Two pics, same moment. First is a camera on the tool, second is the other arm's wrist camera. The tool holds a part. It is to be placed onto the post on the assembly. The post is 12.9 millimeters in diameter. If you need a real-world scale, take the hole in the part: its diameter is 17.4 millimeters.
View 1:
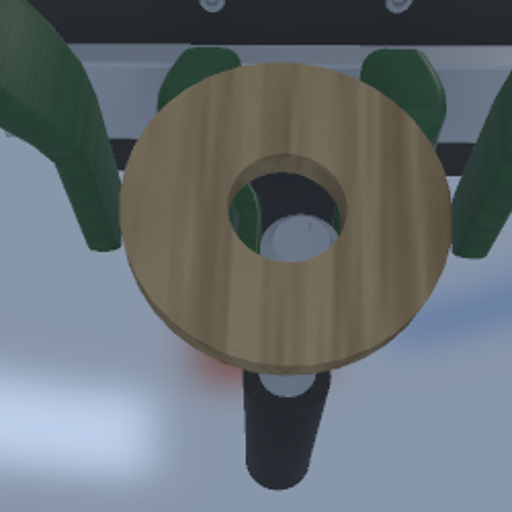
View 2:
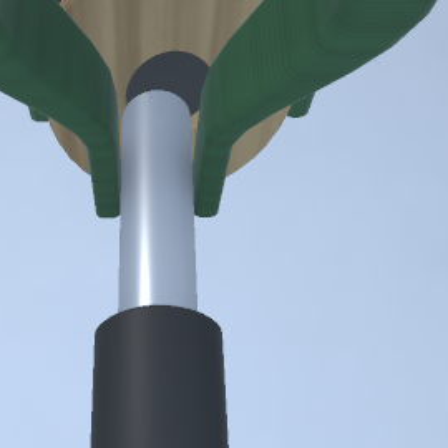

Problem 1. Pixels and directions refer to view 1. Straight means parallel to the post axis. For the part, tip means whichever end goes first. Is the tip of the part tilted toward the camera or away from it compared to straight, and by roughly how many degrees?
Away from the camera, 5°

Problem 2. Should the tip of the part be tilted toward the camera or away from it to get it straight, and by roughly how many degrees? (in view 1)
Toward the camera, 5°

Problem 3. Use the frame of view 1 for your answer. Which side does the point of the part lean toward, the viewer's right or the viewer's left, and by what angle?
The viewer's left, 4°

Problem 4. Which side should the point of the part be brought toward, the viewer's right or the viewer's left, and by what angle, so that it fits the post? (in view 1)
The viewer's right, 4°

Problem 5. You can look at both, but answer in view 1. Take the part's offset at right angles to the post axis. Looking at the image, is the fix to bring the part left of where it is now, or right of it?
The fix is to bring it right.
